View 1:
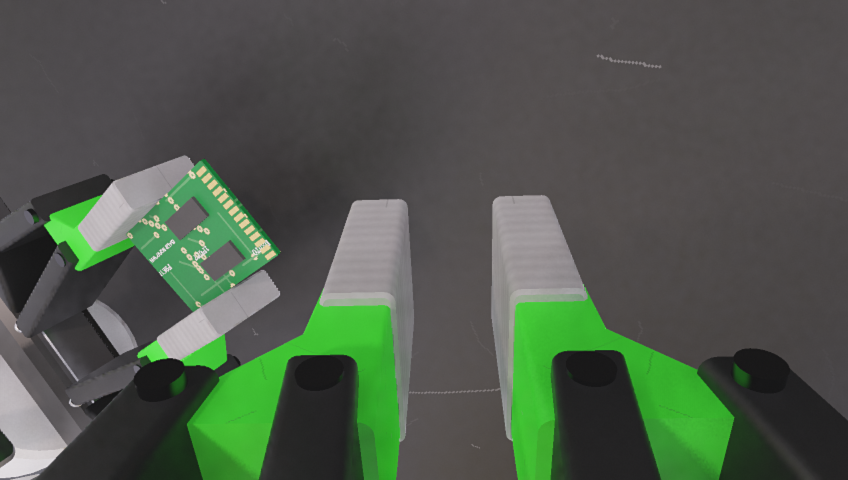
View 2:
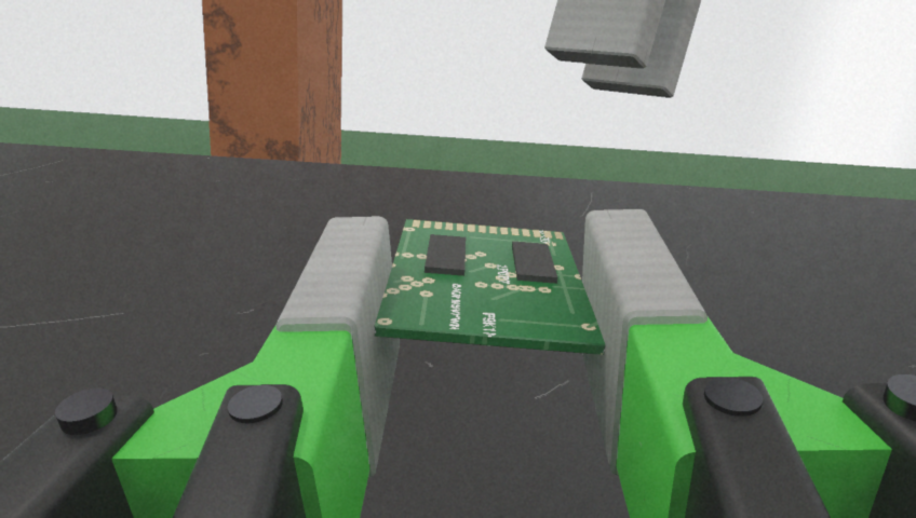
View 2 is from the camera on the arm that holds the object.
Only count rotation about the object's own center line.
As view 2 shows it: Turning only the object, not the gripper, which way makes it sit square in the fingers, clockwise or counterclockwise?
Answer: Counterclockwise
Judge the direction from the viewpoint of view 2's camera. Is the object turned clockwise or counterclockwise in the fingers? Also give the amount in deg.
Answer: Clockwise, 7 degrees
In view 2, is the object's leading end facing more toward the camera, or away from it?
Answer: Away
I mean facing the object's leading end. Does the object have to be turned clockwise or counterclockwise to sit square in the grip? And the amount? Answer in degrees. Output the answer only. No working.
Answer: Clockwise, 7 degrees
